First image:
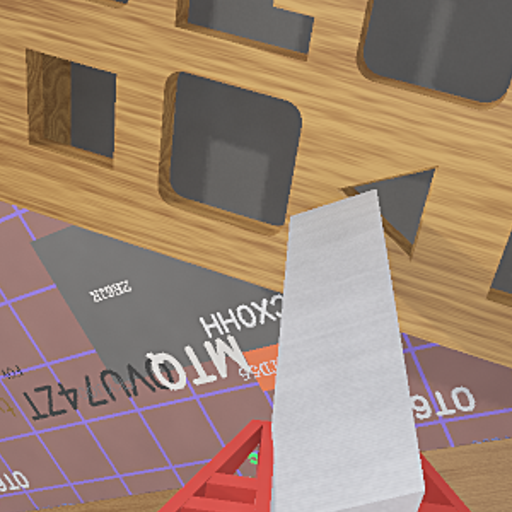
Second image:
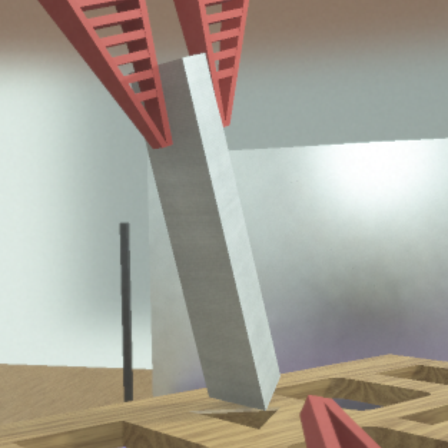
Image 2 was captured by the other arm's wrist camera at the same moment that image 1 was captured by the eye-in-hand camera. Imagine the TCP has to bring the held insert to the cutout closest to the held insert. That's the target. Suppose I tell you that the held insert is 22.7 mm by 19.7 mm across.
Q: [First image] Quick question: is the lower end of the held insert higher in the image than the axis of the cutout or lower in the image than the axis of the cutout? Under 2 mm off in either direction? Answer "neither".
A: lower

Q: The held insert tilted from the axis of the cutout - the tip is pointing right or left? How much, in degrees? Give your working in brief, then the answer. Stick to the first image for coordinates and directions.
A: Tip at [341, 225]
50 mm back along its center line: [346, 337]
If it were straight, that would be at [274, 322]
The difference has a component of 70.0 px right
At about 4.95 px/mm, that's 70.0 / 4.95 = 14.1 mm
Its tail end leans asin(14.1 / 50) = 16° that way, so its tip points left
Answer: left, 16°

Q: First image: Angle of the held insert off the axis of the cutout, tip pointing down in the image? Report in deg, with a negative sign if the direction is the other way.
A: -3
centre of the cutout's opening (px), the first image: [394, 206]
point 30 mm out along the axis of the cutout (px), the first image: [366, 257]
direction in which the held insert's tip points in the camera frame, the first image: [0.02, -0.53, 0.85]
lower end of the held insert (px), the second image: [251, 394]
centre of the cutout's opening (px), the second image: [242, 415]
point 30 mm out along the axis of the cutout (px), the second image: [239, 306]
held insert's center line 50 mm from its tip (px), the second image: [212, 231]
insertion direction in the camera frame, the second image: [0.02, 1.00, -0.01]
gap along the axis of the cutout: 3.0 mm
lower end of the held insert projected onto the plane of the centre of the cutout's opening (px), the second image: [251, 404]
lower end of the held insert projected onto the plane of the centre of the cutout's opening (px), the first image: [344, 220]
